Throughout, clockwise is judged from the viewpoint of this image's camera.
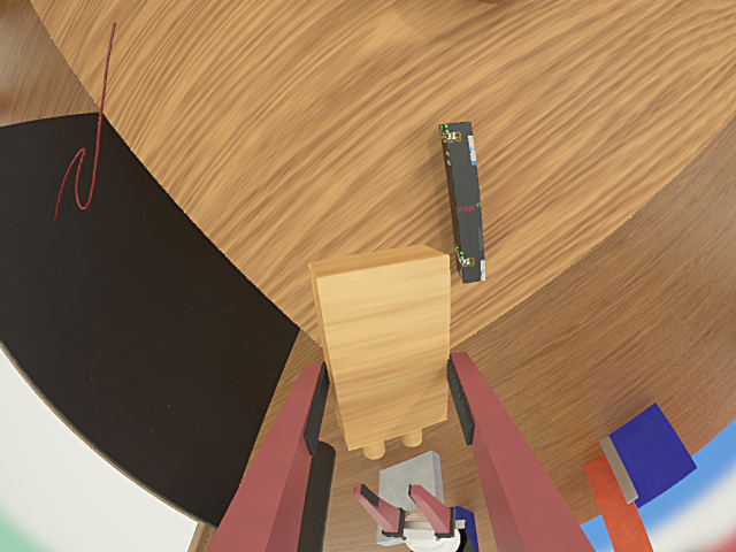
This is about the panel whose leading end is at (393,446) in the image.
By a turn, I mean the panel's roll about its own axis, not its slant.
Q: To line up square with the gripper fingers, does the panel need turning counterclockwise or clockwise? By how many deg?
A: 19° clockwise
